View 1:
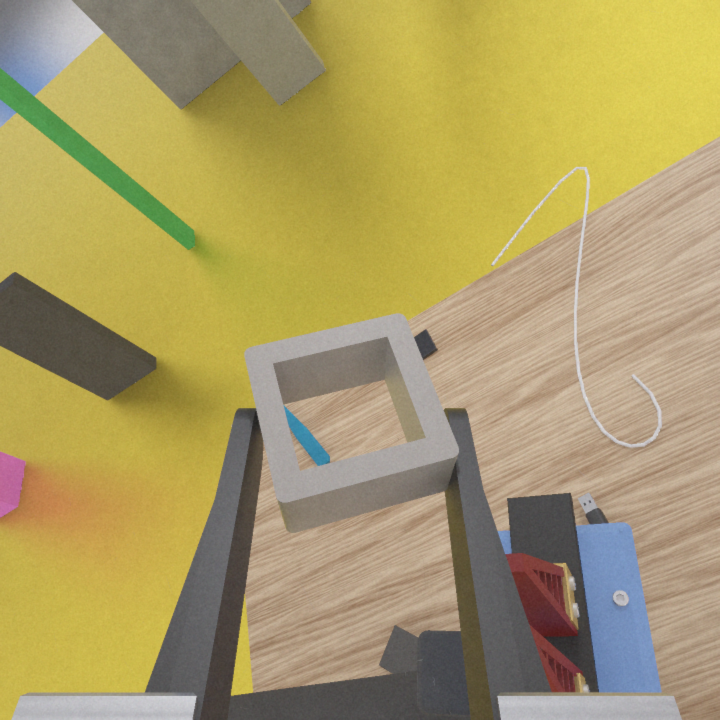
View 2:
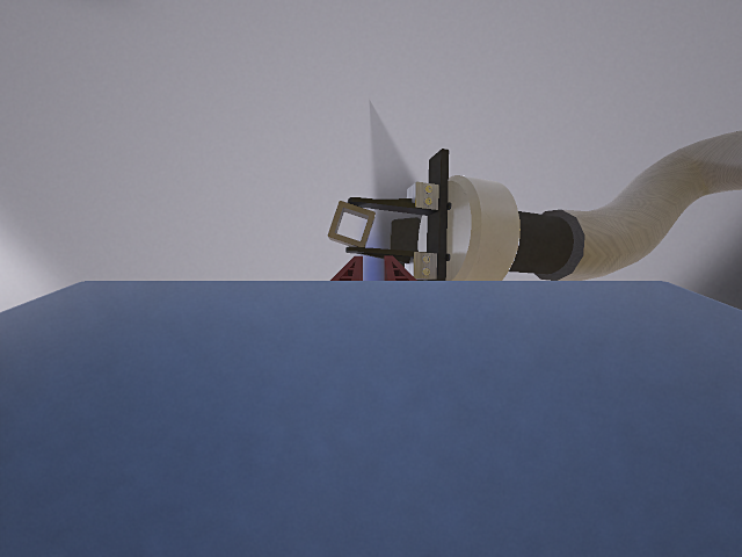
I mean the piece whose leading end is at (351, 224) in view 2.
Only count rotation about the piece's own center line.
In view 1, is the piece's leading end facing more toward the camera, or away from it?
away
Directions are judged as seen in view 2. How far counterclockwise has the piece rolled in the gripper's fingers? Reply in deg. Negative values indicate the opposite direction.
-16
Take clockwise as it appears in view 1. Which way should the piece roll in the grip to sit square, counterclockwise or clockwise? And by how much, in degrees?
clockwise, 16°
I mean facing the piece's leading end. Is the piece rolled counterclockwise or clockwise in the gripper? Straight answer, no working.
clockwise
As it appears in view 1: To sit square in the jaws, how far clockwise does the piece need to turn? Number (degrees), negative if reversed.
16
